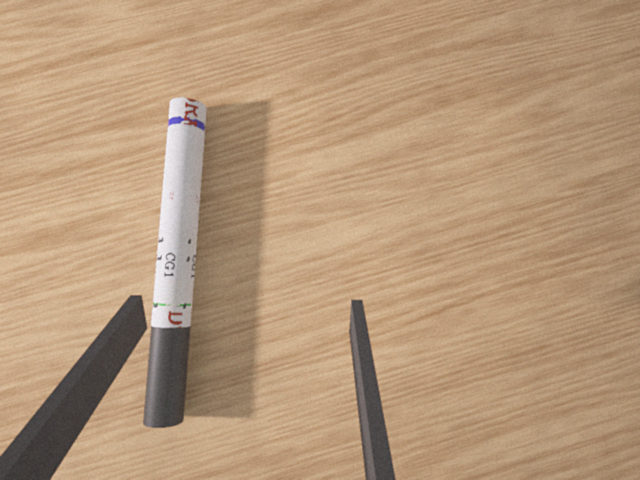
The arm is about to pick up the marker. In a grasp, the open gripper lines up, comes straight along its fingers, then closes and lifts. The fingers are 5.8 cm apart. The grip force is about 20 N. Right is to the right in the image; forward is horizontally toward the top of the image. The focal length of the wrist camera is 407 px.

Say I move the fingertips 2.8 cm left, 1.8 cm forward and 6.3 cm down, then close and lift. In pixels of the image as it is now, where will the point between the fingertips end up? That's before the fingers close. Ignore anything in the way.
[207, 262]

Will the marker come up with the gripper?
Yes.

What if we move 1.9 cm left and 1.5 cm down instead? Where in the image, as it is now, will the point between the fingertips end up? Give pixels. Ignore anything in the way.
[194, 309]

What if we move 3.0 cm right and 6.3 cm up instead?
[400, 343]
